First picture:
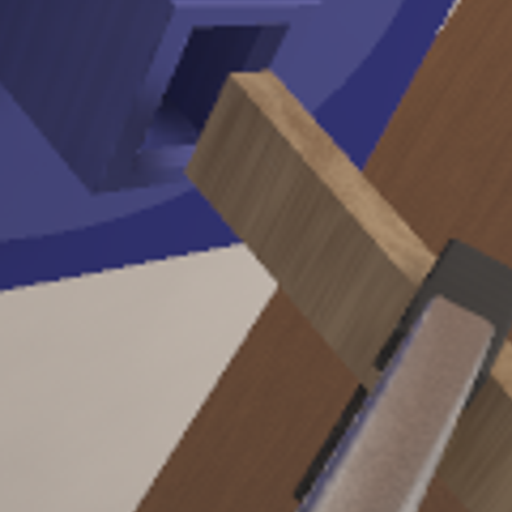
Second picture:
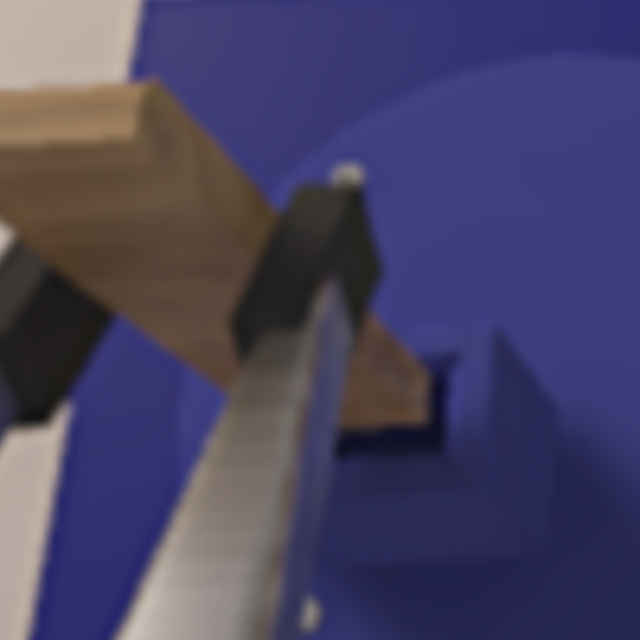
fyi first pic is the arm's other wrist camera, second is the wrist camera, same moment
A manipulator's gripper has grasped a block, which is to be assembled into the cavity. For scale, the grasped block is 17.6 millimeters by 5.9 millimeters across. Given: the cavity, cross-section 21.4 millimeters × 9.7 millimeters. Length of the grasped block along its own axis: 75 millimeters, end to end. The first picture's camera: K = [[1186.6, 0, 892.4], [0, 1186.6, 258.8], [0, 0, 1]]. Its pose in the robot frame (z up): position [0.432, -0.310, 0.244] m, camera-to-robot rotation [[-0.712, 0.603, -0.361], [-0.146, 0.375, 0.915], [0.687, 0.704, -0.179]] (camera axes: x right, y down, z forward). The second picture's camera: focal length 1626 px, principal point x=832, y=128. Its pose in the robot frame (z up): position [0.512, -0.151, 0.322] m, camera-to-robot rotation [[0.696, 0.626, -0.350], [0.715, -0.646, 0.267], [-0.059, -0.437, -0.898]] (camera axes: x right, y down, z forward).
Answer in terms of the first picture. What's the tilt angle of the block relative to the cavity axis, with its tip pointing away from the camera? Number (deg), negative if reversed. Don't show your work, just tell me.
0
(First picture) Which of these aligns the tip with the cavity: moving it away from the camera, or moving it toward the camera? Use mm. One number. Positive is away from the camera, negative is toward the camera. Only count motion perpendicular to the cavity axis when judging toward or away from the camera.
-1.0
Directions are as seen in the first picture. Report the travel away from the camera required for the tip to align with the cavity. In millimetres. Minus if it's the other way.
-1.0
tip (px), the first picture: x=223, y=117
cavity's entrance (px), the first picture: x=209, y=98
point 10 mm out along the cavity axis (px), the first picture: x=254, y=150
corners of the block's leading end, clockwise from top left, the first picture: x=229, y=73, x=259, y=71, x=218, y=159, x=188, y=163
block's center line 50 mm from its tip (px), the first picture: x=458, y=391
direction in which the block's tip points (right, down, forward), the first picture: [-0.69, -0.70, 0.18]
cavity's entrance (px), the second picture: x=353, y=413
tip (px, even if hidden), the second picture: x=353, y=402
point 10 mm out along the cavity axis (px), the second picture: x=325, y=388
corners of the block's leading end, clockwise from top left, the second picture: x=288, y=387, x=423, y=381, x=420, y=417, x=284, y=423
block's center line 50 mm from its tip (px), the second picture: x=172, y=240
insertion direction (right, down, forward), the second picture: [0.06, 0.44, 0.90]
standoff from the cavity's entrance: 2.9 mm
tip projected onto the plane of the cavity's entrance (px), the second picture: x=361, y=409
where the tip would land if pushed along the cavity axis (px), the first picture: x=211, y=103
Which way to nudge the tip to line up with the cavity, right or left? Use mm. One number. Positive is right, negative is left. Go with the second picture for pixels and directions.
-0.9
